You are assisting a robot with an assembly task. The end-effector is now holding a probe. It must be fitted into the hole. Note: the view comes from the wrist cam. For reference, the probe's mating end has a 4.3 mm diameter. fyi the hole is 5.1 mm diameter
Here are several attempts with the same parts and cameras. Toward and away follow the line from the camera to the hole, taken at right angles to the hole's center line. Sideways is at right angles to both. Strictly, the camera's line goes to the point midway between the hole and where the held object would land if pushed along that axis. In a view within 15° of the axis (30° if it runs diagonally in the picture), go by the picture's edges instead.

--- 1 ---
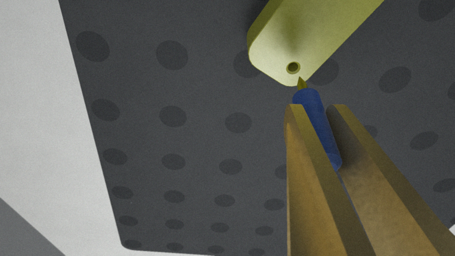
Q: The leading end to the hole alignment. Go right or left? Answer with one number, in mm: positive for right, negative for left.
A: -1.3
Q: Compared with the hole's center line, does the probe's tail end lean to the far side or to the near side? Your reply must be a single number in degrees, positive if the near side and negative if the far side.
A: -2.7
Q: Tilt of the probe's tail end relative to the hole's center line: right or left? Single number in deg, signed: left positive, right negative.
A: 2.3
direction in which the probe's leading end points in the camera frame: [0.03, -0.69, 0.73]

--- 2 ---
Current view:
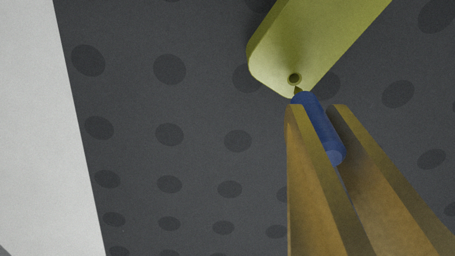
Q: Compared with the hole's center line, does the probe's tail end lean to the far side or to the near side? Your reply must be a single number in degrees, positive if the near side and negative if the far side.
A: 0.0
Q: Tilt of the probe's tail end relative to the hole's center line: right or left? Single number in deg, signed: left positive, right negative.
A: -0.2
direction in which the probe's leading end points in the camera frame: [0.00, -0.55, 0.84]

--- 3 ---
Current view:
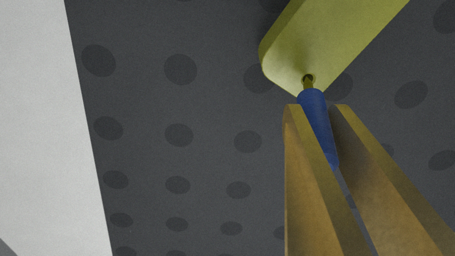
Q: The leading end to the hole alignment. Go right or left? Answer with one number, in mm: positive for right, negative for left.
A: 0.1
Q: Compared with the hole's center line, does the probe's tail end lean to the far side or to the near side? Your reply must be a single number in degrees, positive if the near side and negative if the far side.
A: -4.7
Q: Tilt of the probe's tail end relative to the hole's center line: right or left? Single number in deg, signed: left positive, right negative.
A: 10.5
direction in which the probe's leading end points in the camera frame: [0.11, -0.68, 0.72]

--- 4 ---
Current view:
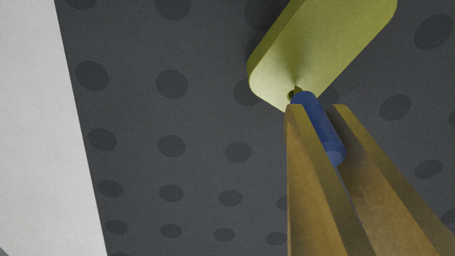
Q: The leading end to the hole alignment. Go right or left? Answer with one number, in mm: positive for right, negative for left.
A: -2.4
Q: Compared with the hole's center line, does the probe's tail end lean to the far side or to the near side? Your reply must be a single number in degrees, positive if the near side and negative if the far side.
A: -0.3
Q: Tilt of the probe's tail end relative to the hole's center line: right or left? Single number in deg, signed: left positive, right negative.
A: -0.2
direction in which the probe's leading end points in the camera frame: [0.00, -0.55, 0.83]

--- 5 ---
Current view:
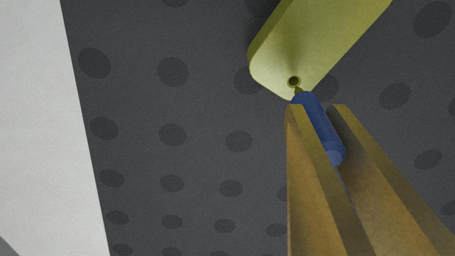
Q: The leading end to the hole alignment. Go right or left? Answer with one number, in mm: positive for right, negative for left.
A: 0.0
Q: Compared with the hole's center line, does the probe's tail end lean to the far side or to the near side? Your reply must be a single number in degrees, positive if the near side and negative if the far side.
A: 0.0
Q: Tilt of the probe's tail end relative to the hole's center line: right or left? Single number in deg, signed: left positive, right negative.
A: 0.0
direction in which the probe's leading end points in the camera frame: [0.01, -0.55, 0.84]

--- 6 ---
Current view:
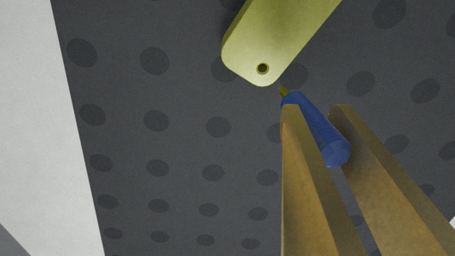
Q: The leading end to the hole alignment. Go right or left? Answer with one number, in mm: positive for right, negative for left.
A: -5.5
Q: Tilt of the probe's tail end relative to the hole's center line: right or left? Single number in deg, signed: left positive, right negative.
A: -10.8
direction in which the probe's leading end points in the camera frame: [-0.19, -0.54, 0.82]
